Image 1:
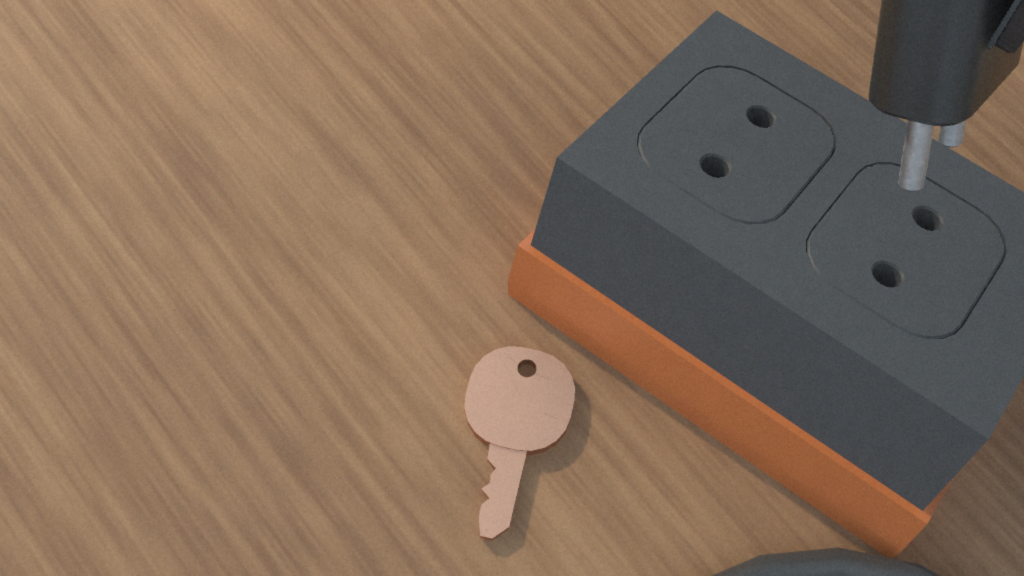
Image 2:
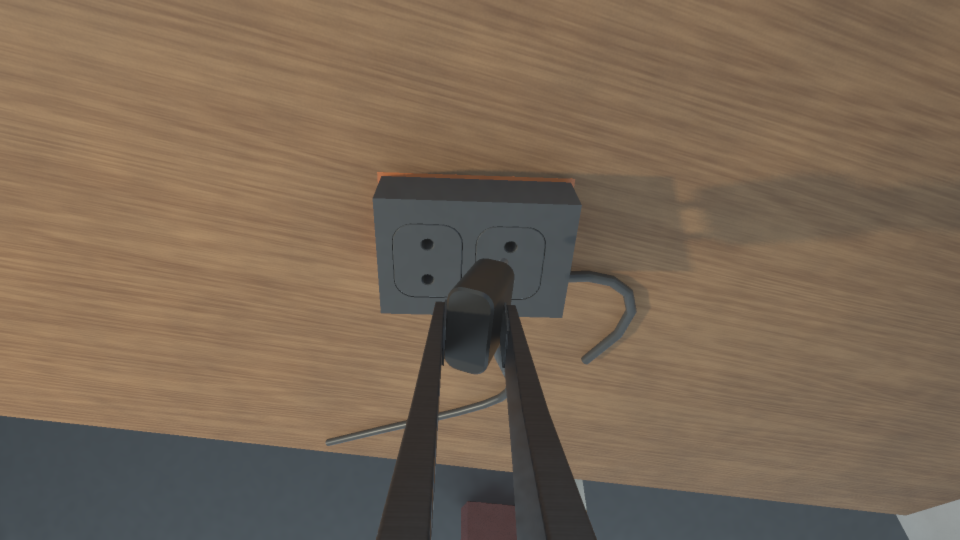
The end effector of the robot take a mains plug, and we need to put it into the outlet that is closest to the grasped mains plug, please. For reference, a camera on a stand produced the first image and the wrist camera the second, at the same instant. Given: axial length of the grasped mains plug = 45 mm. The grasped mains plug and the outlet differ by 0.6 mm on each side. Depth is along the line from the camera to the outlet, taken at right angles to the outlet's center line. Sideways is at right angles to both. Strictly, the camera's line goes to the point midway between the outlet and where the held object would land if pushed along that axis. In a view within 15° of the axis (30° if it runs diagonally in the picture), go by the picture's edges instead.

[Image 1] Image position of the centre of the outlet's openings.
(908, 245)

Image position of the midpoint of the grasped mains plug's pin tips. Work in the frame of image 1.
(930, 164)

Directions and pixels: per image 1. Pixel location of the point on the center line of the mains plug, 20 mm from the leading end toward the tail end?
(948, 61)

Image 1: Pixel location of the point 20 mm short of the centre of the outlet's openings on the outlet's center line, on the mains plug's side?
(956, 173)

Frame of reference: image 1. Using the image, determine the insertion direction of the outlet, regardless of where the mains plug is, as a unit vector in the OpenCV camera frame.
[-0.18, 0.61, 0.77]

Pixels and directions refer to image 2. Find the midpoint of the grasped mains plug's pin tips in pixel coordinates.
(501, 282)

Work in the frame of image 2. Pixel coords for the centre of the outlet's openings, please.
(509, 264)

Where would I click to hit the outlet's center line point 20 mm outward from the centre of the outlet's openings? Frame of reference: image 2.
(512, 289)

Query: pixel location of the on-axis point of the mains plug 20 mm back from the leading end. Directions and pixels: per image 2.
(488, 302)

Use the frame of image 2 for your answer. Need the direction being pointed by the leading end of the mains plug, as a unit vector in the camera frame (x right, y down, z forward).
[0.33, -0.38, 0.87]

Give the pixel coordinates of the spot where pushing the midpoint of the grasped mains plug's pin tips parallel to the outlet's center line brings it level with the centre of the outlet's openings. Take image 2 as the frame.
(499, 261)

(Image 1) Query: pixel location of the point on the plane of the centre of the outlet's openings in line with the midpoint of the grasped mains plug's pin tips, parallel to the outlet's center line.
(890, 227)

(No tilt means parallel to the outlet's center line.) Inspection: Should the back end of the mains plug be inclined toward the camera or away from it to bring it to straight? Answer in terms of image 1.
The back end should be inclined 8° toward the camera.

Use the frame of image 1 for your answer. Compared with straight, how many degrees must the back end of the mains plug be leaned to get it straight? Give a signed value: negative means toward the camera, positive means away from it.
-8°

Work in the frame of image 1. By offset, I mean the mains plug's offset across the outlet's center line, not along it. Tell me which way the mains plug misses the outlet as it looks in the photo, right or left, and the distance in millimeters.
Left, 4.6 millimeters

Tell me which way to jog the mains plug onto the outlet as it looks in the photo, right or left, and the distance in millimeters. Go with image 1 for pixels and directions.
Right, 4.6 millimeters

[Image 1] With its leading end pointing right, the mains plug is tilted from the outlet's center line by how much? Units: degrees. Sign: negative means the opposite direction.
20

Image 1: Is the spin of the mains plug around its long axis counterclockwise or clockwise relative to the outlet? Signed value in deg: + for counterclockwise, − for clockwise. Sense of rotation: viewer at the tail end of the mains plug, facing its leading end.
-1

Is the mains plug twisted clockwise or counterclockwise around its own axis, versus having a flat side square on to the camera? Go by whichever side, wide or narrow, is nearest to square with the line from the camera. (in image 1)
clockwise

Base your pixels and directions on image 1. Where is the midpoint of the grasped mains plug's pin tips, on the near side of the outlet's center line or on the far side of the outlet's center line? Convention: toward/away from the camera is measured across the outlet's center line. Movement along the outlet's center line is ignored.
far side

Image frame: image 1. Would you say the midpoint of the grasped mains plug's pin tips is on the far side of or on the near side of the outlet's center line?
far side
